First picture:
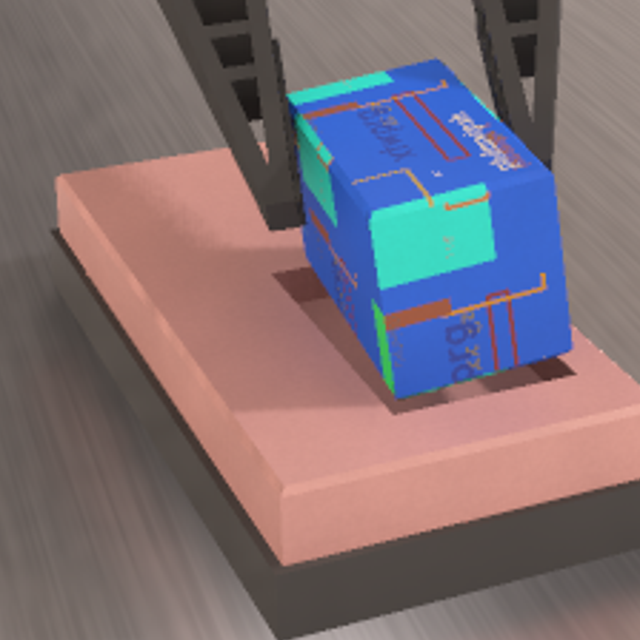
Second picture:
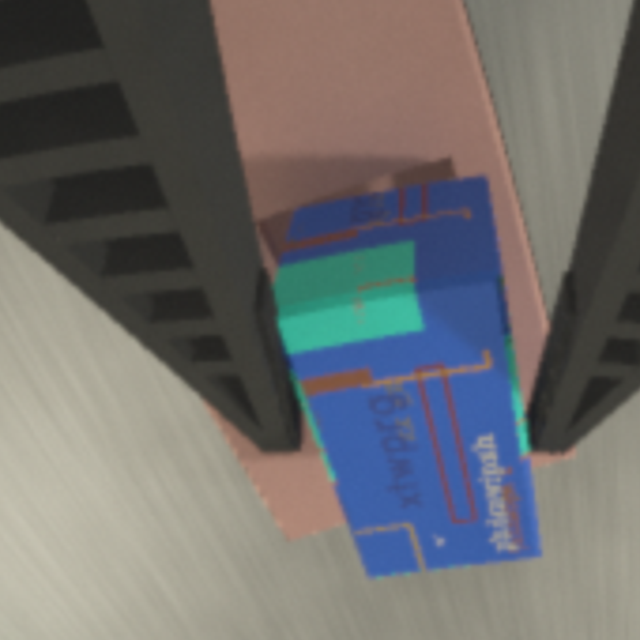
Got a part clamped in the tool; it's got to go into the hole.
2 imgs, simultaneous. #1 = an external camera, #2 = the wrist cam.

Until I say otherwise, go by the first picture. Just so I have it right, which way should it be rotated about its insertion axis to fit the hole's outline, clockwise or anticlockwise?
Anticlockwise
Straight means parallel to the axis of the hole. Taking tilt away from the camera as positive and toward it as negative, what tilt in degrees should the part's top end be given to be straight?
+3°
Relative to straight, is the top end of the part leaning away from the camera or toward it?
It leans 3 degrees toward the camera.
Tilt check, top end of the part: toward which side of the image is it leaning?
Left
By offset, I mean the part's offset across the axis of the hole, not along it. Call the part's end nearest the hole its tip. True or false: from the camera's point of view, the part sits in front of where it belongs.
False
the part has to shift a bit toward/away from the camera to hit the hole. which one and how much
toward, 1.0 mm
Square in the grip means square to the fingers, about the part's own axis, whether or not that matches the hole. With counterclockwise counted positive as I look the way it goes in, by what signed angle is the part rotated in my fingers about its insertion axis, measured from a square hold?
12°
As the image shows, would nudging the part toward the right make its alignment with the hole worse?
Yes
